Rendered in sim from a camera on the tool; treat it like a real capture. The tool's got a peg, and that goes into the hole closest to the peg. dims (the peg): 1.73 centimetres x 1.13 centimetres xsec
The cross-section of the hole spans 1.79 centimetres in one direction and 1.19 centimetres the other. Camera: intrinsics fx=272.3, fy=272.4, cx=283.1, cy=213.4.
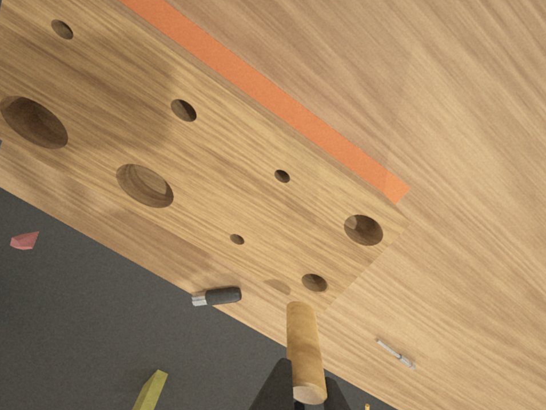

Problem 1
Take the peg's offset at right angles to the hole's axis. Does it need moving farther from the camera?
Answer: Yes.

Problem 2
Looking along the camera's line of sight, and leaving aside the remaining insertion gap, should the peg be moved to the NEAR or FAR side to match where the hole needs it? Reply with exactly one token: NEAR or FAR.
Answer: FAR

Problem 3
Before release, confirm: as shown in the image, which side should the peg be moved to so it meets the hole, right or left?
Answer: Right
